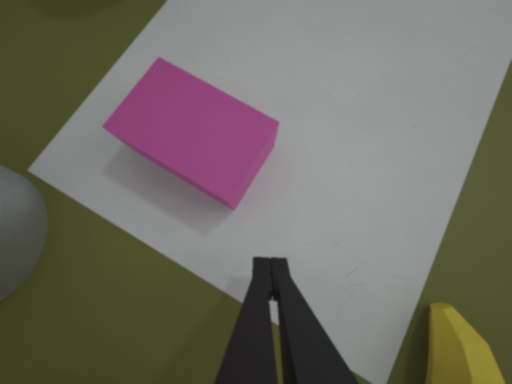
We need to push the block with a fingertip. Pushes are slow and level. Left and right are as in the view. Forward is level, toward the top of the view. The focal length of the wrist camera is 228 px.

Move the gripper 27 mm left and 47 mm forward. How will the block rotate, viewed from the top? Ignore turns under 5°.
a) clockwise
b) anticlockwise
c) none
c
